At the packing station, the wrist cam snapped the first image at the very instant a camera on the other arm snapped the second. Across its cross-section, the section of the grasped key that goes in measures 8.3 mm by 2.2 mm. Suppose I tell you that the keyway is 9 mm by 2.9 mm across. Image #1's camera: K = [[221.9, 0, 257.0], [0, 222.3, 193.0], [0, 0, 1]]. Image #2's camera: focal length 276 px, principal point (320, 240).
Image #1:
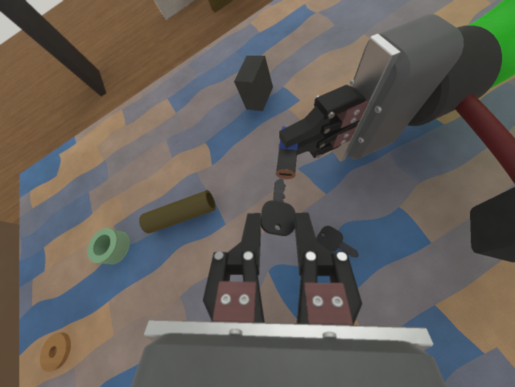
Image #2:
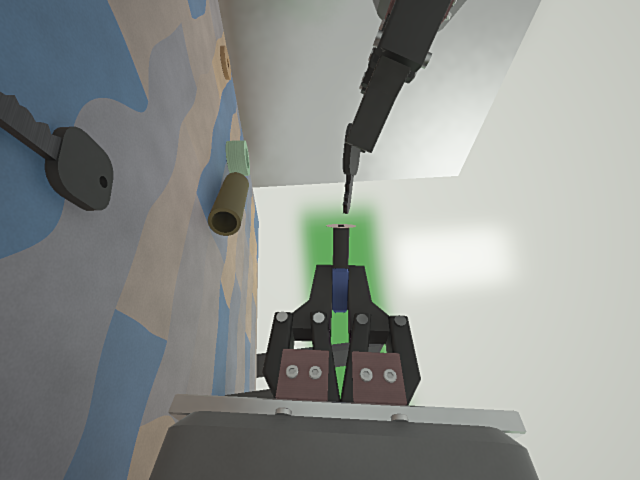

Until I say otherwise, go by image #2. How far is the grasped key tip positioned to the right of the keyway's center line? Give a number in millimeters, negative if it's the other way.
2.0
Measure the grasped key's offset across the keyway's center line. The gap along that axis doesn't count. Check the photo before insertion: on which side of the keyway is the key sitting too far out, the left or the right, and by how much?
The right, 2.0 mm
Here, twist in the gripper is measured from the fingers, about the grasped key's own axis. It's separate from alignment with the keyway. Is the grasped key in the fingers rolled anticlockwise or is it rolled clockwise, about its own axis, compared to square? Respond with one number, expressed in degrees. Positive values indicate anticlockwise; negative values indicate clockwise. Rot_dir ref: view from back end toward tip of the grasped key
-15.0
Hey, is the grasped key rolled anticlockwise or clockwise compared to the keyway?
clockwise
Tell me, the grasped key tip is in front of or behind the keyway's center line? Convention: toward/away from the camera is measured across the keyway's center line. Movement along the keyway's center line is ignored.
behind
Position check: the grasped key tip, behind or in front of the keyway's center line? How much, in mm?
2.8 mm behind
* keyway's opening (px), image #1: (285, 174)
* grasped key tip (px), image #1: (281, 179)
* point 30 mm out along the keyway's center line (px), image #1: (281, 214)
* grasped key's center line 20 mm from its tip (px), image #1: (279, 205)
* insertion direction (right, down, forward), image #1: [0.14, -0.91, 0.40]
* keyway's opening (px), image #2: (341, 225)
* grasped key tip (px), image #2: (345, 213)
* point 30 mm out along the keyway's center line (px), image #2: (342, 160)
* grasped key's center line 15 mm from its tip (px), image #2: (349, 181)
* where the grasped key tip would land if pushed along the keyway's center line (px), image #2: (345, 225)
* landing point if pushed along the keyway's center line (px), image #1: (281, 172)
